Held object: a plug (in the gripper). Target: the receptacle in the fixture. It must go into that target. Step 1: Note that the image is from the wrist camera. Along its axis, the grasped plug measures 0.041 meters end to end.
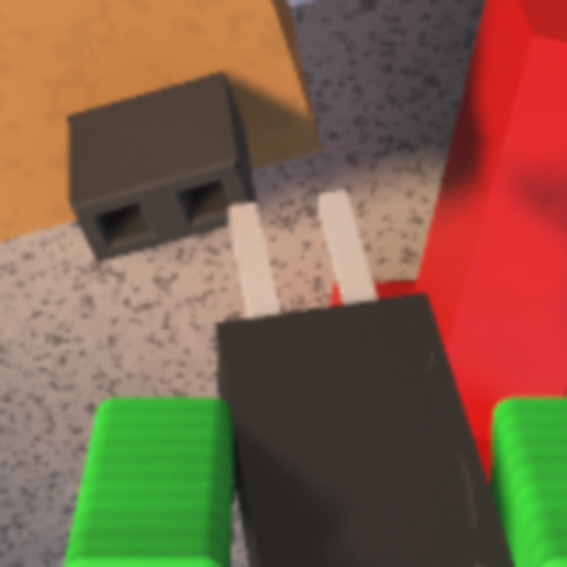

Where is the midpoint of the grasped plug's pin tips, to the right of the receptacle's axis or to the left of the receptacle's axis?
Right

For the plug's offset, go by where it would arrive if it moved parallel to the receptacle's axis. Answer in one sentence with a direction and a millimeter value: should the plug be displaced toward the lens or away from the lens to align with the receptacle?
It should be displaced 6.0 mm away from the lens.

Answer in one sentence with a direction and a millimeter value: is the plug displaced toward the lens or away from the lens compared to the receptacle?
It is displaced 6.0 mm toward the lens.

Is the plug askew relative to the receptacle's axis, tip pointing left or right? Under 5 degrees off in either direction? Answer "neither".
neither

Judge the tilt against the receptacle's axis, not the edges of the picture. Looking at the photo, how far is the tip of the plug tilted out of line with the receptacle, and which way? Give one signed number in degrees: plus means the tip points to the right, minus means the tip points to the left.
-3°

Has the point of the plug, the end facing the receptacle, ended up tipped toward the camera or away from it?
Toward the camera

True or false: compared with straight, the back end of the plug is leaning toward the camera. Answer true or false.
false

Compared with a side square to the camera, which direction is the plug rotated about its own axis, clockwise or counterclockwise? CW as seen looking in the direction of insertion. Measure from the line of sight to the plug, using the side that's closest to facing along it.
Clockwise

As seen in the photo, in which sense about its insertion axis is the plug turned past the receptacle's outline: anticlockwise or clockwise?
clockwise

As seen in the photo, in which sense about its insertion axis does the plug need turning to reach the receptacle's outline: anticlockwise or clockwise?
anticlockwise

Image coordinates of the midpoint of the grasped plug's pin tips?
[287, 207]

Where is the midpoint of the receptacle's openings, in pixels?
[166, 214]

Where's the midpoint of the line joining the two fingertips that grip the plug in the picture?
[361, 455]

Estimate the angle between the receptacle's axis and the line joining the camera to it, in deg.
44 degrees

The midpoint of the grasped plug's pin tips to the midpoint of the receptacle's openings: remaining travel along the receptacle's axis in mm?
7.5 mm

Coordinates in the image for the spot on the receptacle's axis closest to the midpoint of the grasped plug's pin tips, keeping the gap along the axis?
[171, 273]

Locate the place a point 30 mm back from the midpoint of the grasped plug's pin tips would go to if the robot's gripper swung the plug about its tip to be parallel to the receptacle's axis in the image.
[342, 499]

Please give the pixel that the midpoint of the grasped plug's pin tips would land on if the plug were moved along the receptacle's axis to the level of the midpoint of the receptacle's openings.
[276, 150]

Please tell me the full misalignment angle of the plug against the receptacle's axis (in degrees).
5 degrees

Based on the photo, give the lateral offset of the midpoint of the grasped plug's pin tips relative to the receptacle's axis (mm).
12.5 mm
